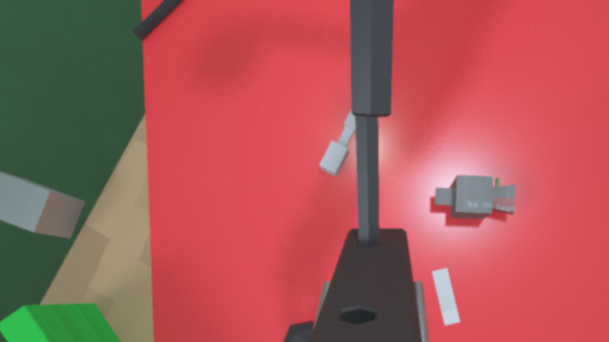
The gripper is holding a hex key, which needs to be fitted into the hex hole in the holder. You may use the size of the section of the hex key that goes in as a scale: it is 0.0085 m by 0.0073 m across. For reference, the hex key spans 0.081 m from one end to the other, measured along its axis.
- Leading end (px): [371, 115]
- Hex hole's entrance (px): [357, 314]
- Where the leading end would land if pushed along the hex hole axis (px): [374, 317]
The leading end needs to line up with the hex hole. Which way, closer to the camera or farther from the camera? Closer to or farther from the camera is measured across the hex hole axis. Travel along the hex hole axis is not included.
Farther
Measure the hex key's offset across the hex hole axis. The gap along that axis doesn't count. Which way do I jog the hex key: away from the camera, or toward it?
away
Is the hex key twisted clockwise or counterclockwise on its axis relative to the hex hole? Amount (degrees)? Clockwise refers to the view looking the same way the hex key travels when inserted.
0°
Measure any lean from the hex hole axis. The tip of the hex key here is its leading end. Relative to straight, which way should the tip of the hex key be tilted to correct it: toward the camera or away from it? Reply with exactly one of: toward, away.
toward
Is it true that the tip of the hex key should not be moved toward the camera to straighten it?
No
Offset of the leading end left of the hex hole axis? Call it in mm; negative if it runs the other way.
-4
